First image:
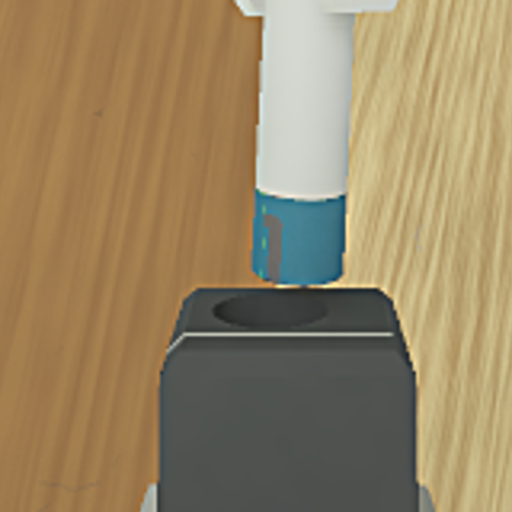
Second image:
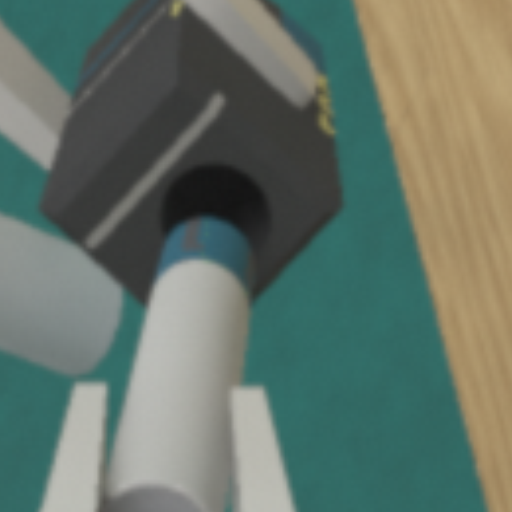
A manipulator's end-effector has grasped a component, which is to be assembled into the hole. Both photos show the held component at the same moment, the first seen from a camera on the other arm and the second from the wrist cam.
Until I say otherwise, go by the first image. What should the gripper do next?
Tilt the component's back end 3° to the left and 3° further from the camera, pivoting on its tip. Shift the component 3.0 mm to the left and 1.7 mm nearer to the camera. Then guide it straight in.
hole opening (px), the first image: x=270, y=310
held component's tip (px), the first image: x=297, y=273
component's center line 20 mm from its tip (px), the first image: x=305, y=92
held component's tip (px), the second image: x=208, y=262
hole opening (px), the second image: x=215, y=218
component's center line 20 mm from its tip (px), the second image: x=188, y=368
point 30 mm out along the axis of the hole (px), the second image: x=207, y=375
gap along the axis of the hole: 3.4 mm
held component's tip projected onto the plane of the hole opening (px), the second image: x=209, y=246
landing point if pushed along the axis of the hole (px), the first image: x=297, y=305
